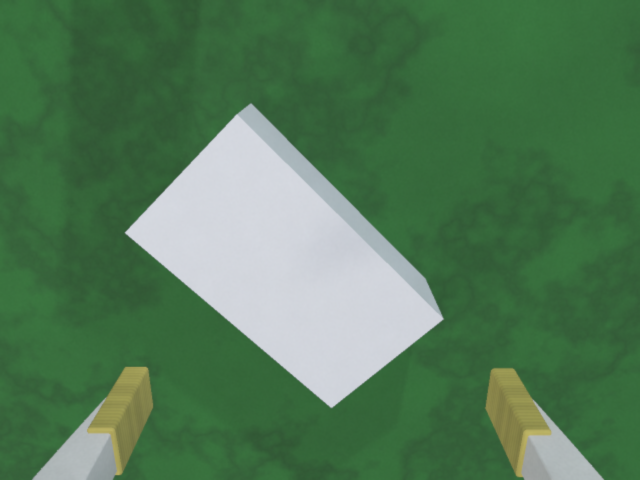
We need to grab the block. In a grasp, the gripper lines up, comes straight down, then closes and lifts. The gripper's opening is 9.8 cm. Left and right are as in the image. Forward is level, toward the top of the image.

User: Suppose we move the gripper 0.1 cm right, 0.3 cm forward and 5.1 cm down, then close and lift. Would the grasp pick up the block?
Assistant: Yes

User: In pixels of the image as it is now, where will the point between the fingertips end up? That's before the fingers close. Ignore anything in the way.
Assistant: [322, 298]

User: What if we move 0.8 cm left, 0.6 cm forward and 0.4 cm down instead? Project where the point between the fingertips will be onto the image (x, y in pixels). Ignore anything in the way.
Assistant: [291, 360]

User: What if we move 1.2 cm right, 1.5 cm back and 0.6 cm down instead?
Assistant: [356, 416]

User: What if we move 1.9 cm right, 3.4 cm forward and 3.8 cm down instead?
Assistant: [376, 233]

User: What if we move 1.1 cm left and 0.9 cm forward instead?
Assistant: [282, 363]

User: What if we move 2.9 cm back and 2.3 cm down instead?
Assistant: [319, 416]

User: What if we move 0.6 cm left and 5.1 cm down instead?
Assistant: [303, 304]

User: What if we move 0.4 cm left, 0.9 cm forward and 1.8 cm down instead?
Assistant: [306, 328]

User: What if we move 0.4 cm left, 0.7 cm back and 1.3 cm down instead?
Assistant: [306, 381]
